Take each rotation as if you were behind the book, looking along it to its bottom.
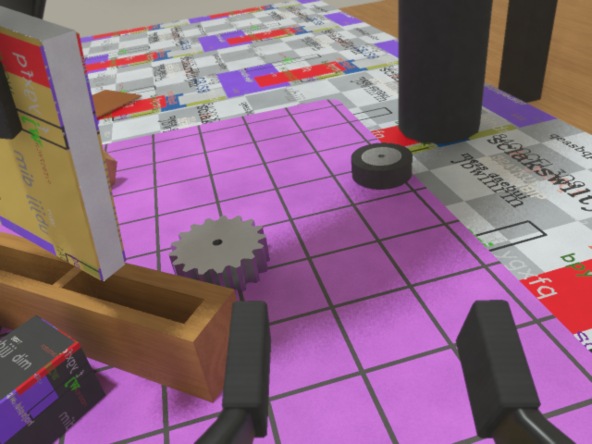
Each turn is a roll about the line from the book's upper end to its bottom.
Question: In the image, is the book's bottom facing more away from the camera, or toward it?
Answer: away

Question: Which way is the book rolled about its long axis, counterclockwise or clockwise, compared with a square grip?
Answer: clockwise

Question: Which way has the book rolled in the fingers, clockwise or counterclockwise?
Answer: clockwise
